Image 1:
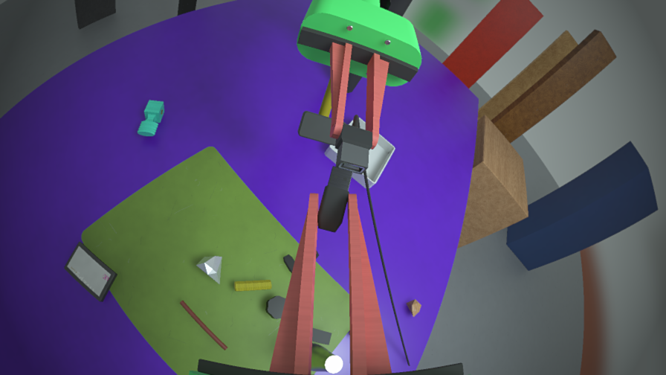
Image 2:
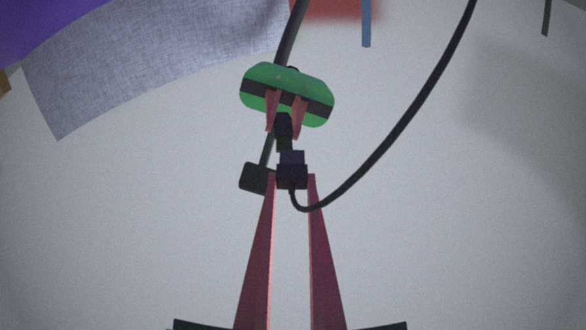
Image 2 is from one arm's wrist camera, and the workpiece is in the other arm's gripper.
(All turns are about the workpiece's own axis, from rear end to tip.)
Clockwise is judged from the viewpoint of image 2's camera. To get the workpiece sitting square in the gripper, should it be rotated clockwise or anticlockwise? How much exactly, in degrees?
7° clockwise
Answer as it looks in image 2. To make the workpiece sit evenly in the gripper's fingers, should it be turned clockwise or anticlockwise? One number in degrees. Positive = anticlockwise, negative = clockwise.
-7
